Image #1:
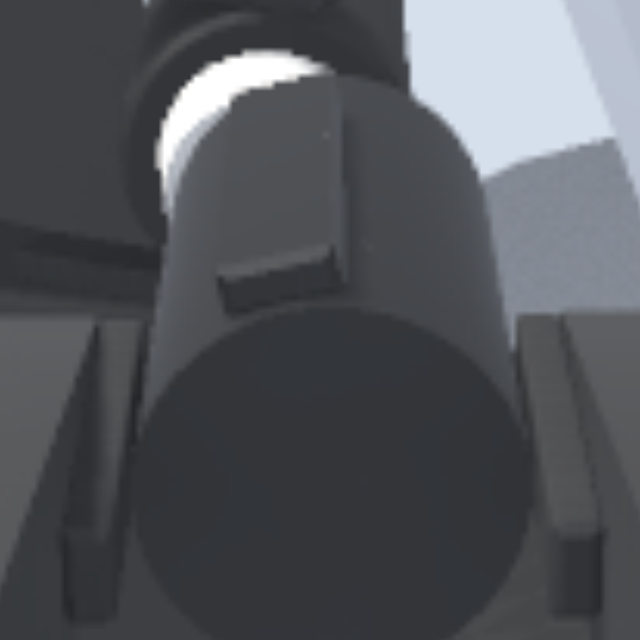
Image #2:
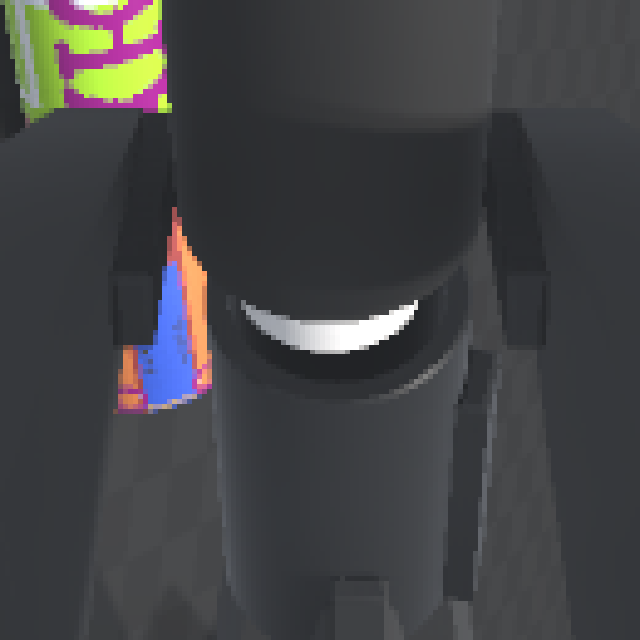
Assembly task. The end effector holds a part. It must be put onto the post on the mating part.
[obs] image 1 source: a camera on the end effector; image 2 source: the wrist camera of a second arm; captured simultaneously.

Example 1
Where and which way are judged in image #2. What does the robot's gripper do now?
Shift the part 1 mm left and 4 mm to the near side. Then push it straight on.
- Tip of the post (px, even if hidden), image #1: (264, 222)
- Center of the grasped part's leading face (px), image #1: (330, 227)
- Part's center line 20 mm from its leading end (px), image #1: (330, 354)
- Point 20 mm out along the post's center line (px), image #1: (257, 348)
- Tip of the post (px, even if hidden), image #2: (329, 315)
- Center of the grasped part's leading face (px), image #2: (337, 291)
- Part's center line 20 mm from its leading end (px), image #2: (338, 442)
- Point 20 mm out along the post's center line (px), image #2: (329, 468)
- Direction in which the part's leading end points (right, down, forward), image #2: [0.00, -0.65, -0.76]
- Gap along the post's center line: 3 mm
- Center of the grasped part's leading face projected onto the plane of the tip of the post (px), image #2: (337, 269)
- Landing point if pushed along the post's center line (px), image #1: (329, 212)
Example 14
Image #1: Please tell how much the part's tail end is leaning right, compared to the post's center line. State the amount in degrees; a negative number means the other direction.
-0.1
